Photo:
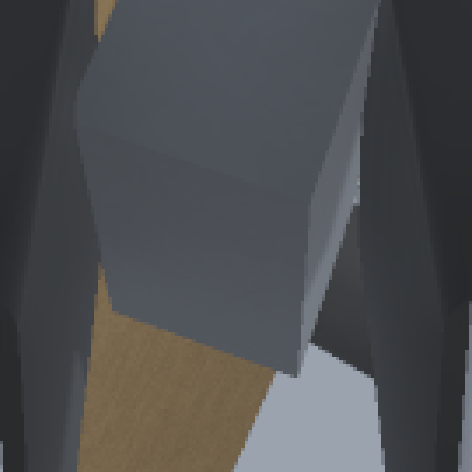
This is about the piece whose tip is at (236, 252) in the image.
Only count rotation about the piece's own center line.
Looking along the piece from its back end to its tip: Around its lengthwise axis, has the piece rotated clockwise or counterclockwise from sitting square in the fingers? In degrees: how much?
Clockwise, 20°
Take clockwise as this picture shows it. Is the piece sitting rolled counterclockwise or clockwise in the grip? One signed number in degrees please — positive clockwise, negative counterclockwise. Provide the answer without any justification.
20
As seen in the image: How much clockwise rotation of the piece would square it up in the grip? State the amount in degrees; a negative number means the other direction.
-20
